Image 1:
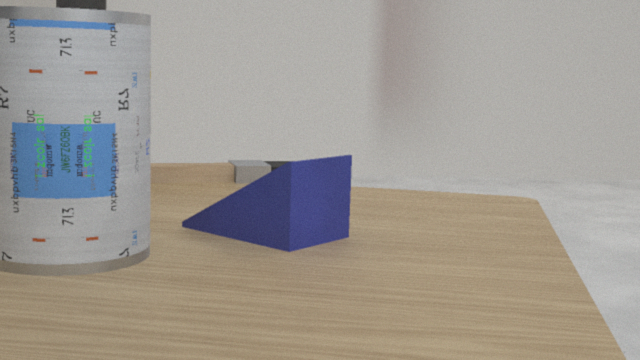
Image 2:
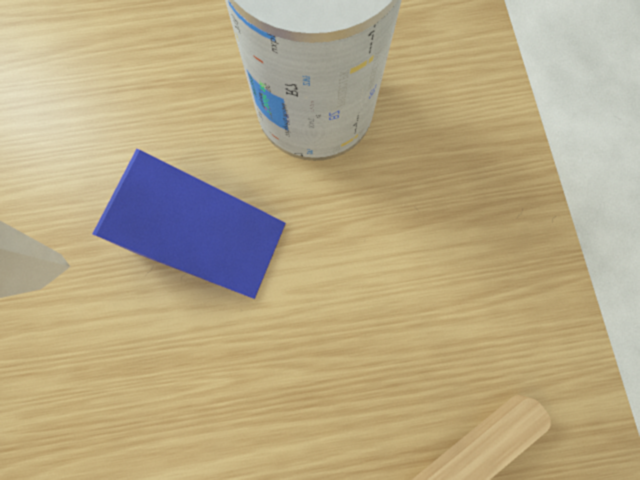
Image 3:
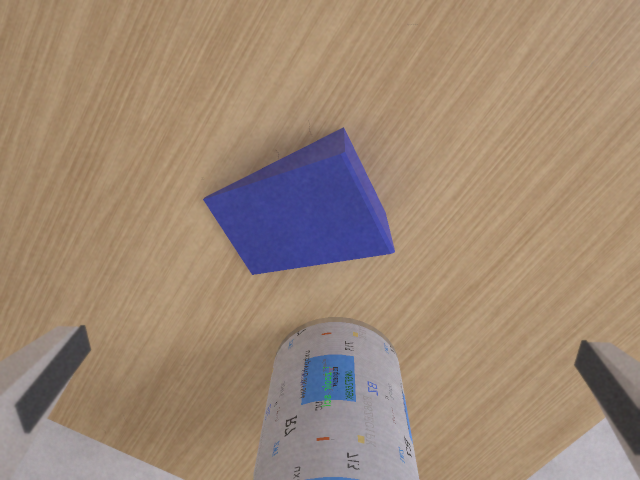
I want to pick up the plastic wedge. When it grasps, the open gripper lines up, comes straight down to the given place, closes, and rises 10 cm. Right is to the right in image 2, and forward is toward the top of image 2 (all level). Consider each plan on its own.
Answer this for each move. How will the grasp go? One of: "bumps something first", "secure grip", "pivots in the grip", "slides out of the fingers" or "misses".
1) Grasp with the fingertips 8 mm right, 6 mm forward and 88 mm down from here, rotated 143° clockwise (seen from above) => misses
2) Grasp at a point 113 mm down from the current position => slides out of the fingers
